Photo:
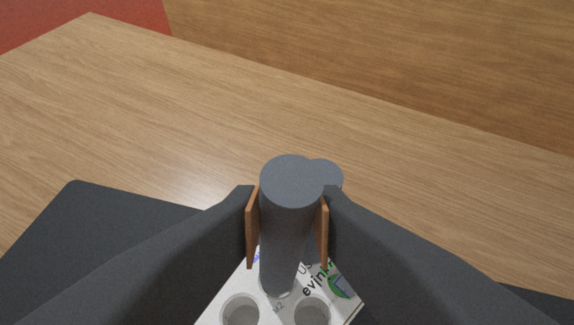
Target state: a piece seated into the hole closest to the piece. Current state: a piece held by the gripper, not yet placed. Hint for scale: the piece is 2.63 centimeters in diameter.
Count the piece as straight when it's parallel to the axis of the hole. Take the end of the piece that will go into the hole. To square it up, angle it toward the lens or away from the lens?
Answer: Toward the lens
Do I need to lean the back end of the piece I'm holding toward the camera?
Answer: No.
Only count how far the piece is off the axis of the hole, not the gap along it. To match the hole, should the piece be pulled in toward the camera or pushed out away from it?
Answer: Pushed out
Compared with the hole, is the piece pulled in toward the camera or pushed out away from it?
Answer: Pulled in
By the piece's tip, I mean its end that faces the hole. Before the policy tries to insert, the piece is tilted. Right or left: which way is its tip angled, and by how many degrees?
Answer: Left, 4 degrees
